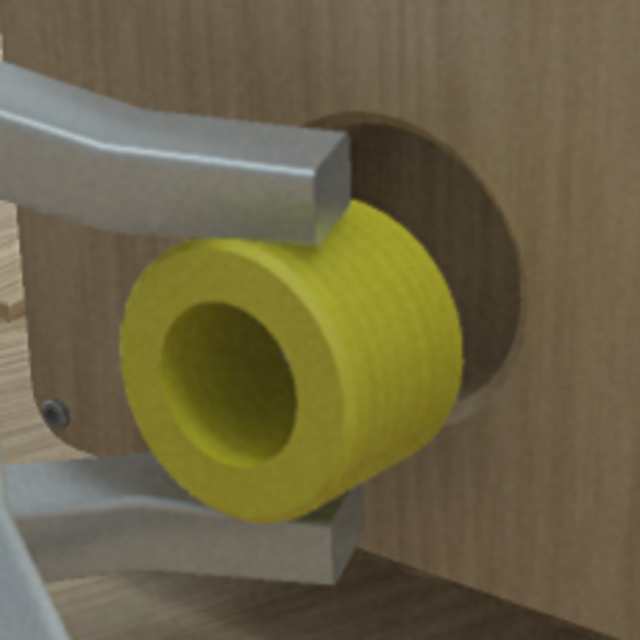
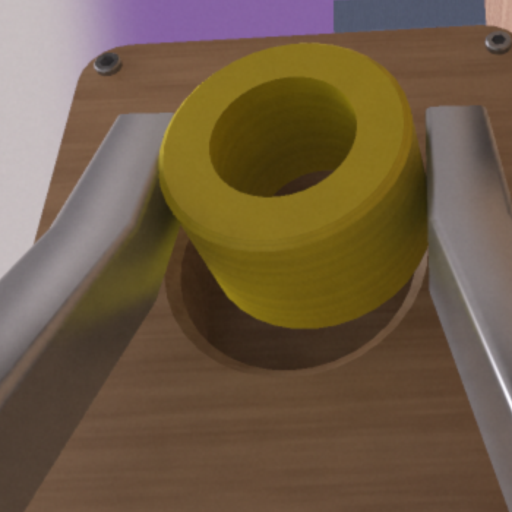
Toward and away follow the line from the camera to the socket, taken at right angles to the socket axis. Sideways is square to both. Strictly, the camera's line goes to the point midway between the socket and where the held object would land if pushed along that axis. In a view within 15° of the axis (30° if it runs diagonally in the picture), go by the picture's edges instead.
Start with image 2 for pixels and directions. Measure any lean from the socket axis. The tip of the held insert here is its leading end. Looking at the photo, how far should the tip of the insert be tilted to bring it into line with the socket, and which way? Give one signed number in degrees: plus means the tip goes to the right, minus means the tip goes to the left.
-4°
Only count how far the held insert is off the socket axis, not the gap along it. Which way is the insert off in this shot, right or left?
It's off to the right.
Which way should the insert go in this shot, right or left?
It should go left.
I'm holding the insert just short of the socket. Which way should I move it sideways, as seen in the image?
Left.
